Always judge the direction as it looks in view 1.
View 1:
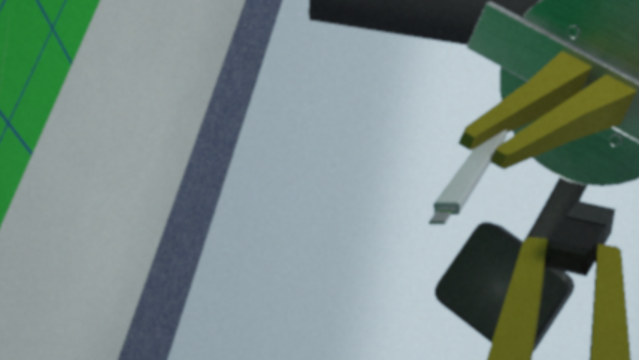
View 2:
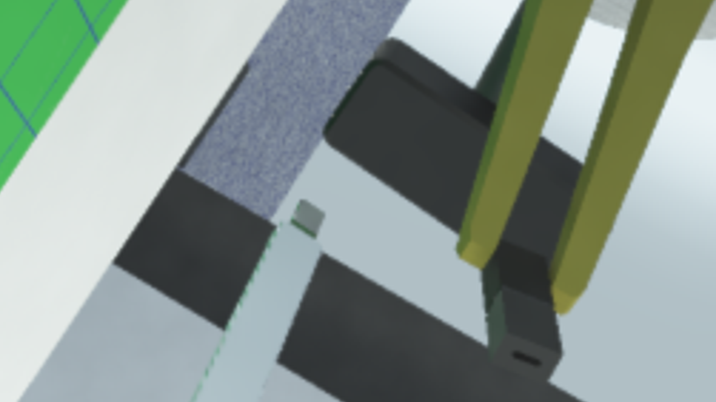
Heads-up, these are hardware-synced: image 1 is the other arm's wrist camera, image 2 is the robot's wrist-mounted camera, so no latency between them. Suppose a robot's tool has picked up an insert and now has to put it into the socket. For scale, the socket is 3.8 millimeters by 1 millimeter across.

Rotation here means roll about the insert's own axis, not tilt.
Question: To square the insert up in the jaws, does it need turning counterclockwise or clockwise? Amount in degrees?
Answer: clockwise, 26°
